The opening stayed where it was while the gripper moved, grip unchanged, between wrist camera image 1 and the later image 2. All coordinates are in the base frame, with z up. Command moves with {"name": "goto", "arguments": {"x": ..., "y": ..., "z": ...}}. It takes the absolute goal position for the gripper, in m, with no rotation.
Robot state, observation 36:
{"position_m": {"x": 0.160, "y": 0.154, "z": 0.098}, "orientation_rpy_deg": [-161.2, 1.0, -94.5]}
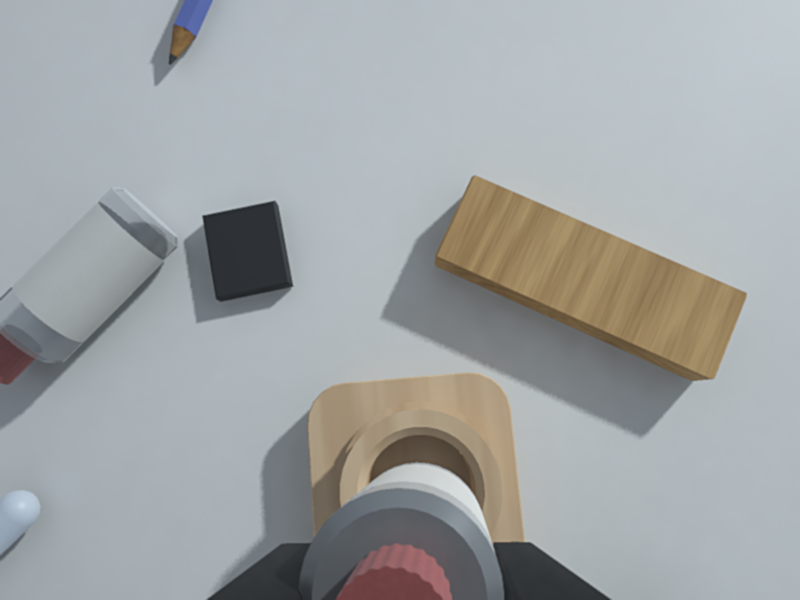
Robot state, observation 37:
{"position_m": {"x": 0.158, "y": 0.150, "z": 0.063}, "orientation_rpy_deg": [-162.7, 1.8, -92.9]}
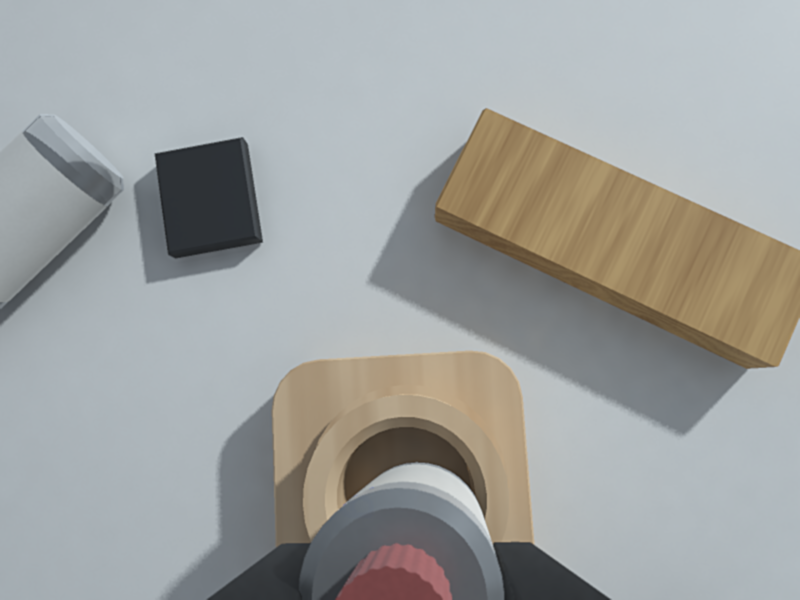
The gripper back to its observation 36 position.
{"name": "goto", "arguments": {"x": 0.160, "y": 0.154, "z": 0.098}}
